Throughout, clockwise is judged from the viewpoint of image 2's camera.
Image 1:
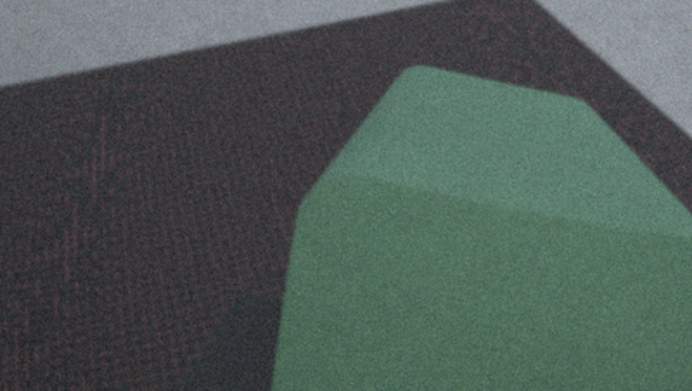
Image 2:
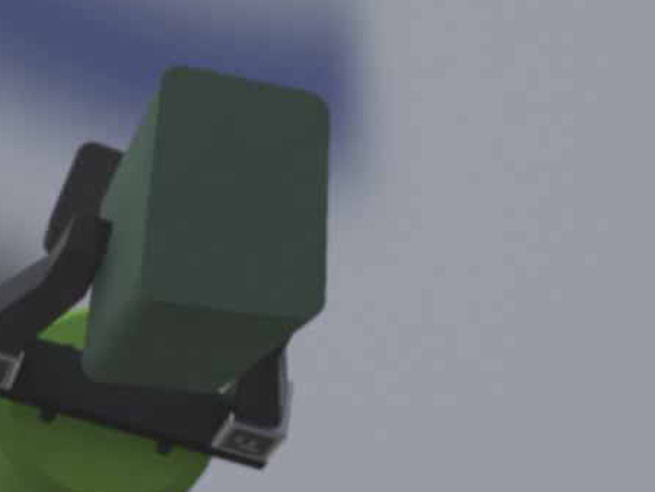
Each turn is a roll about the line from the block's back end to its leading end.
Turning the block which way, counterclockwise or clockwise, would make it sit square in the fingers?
Clockwise
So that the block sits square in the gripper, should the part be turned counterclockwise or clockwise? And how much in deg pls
Clockwise, 11°
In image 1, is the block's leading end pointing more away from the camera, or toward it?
Away
